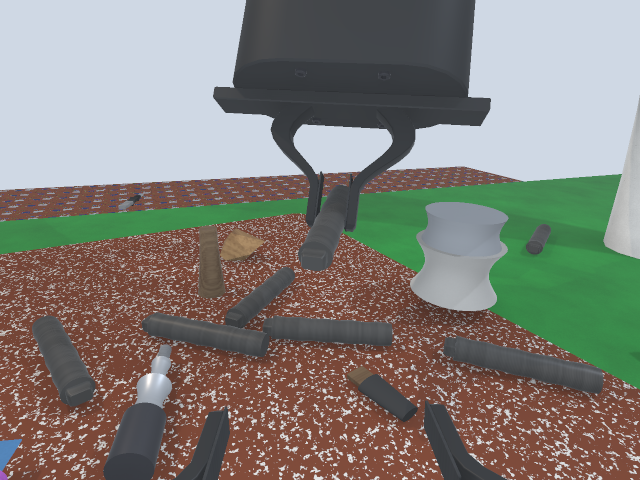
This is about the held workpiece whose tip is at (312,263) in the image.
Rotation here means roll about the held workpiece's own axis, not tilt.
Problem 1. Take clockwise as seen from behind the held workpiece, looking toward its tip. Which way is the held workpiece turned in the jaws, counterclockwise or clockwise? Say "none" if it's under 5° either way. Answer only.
none
